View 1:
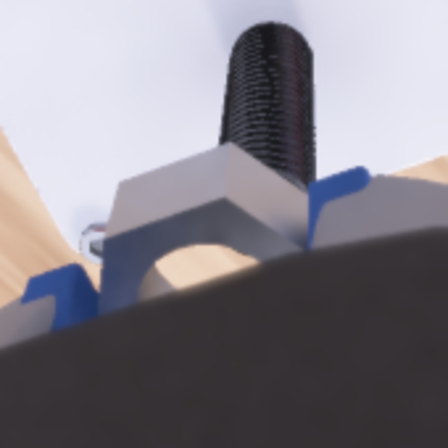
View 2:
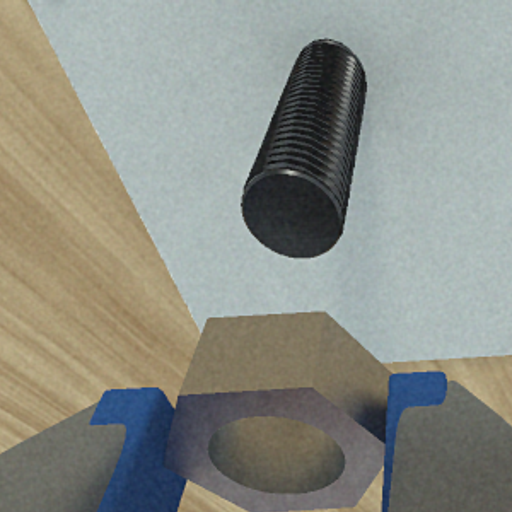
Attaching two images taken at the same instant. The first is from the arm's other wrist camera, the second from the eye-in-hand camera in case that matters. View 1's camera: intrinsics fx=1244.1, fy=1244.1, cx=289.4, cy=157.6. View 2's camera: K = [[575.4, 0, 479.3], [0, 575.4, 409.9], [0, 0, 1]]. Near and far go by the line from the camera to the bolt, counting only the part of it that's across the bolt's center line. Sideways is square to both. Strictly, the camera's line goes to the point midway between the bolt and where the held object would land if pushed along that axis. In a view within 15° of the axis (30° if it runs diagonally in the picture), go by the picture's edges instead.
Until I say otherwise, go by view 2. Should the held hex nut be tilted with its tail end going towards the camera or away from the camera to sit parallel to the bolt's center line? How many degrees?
0 degrees
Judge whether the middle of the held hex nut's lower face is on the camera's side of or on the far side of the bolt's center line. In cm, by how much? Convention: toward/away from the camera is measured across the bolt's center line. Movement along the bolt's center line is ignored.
far side, 0.76 cm
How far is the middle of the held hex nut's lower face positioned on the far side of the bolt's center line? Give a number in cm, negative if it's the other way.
0.76
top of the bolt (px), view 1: (263, 216)
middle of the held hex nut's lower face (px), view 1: (216, 244)
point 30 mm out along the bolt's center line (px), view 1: (253, 389)
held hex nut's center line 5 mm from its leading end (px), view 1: (213, 273)
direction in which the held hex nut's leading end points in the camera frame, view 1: [0.01, -0.47, 0.88]
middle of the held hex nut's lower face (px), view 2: (294, 382)
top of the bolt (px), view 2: (292, 218)
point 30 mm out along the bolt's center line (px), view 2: (238, 412)
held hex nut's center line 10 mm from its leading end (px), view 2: (278, 457)
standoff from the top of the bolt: 1.84 cm
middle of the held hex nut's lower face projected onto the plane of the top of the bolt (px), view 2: (315, 278)
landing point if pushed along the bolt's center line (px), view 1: (227, 153)
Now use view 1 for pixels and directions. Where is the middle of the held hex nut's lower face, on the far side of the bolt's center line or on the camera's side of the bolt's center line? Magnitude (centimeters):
camera's side, 0.74 cm
